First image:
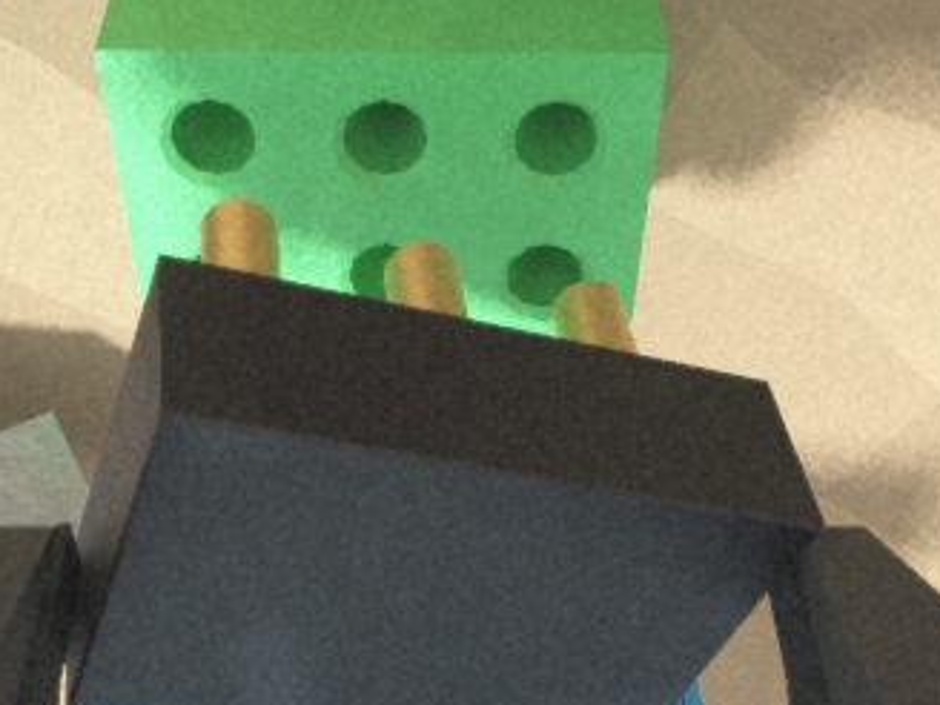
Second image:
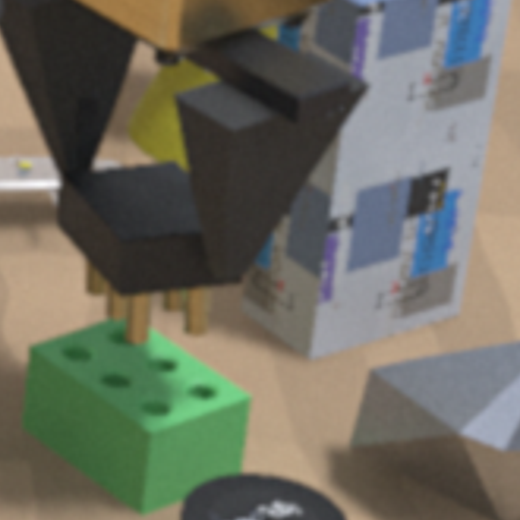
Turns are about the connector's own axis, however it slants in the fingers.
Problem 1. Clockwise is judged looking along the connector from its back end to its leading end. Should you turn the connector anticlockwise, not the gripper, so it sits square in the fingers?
yes
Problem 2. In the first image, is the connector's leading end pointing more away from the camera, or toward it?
away
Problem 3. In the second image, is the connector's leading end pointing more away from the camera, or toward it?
away
